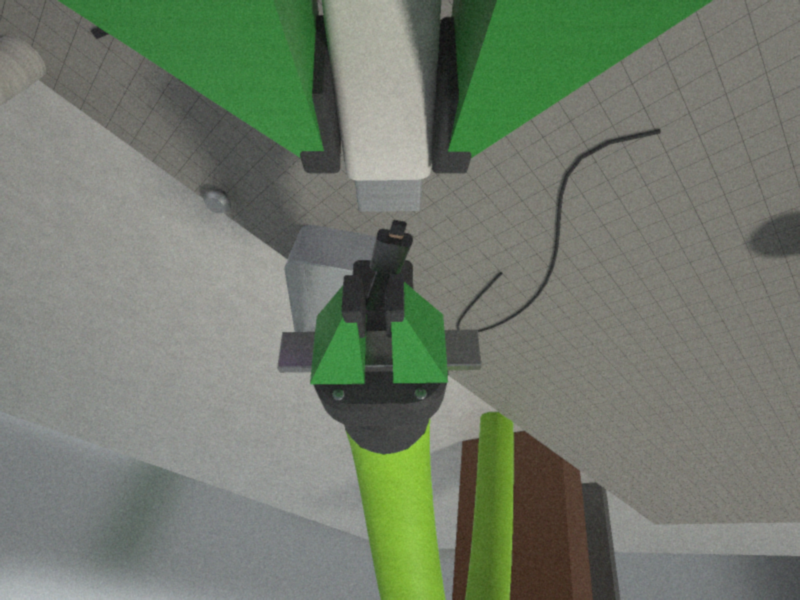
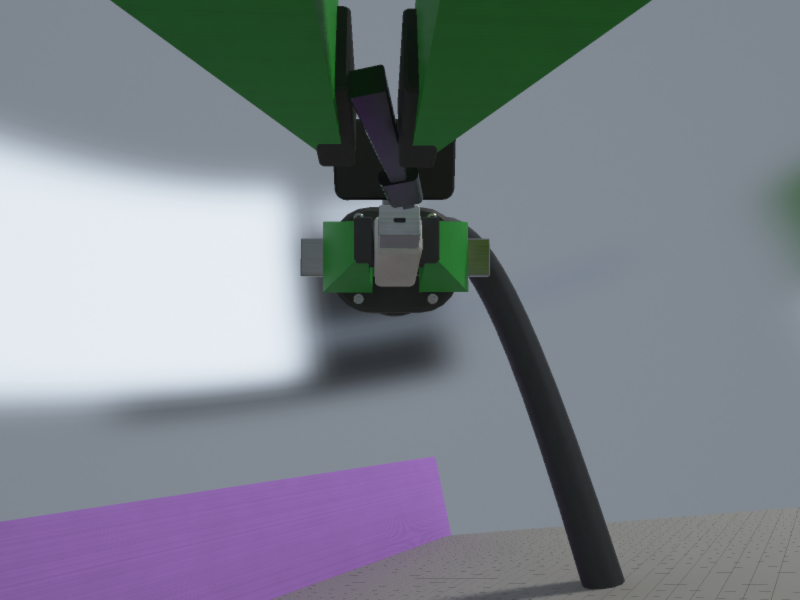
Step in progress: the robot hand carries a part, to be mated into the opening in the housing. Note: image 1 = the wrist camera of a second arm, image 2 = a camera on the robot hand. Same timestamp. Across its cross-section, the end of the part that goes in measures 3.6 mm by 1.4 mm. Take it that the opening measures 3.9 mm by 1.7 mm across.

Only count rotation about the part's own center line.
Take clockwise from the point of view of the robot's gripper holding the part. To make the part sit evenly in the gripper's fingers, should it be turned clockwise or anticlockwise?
Clockwise

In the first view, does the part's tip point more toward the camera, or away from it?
Toward
